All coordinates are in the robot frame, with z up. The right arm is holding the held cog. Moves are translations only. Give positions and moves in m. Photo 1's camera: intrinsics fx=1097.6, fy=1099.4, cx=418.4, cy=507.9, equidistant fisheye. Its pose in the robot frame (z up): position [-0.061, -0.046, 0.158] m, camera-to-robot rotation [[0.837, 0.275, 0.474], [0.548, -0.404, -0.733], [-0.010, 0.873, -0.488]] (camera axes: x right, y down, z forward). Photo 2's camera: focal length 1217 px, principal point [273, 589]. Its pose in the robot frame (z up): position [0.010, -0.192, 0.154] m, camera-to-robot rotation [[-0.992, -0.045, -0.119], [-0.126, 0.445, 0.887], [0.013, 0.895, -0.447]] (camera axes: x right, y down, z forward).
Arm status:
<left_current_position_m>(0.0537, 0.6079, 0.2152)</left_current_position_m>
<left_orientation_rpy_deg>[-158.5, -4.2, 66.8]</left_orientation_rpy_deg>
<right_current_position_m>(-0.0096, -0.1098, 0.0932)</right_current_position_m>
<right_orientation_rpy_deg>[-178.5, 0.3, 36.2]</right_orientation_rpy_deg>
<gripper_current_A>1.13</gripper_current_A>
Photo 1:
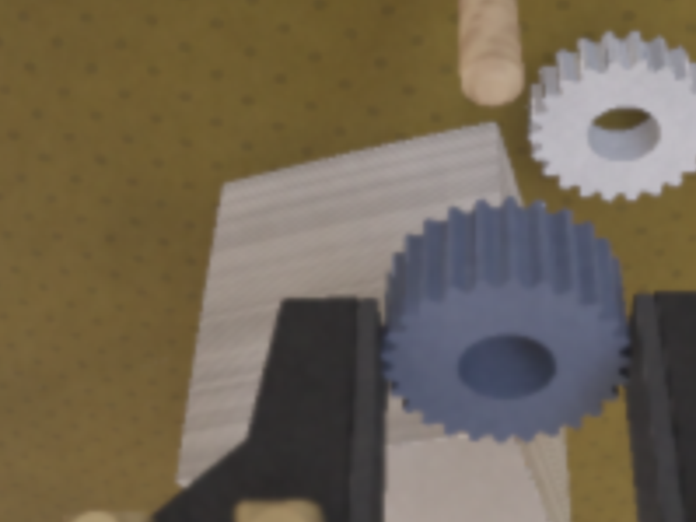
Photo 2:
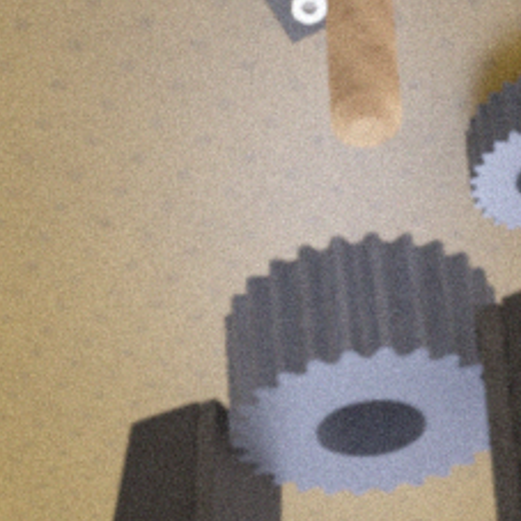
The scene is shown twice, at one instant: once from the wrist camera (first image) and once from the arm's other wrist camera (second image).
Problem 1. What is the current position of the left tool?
(0.0537, 0.6079, 0.2152)

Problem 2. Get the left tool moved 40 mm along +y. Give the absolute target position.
(0.0537, 0.6479, 0.2152)
